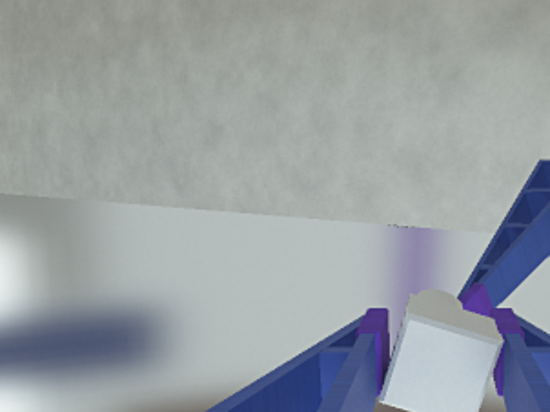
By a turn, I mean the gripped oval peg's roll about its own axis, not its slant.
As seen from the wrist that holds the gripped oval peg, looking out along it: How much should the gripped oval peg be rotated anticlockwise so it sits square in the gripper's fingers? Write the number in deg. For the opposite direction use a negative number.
17.7
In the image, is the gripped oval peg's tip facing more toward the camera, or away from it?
away
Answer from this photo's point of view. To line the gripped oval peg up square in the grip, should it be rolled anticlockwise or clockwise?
anticlockwise
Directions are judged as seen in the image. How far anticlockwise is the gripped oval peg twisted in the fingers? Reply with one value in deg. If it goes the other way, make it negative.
-17.7
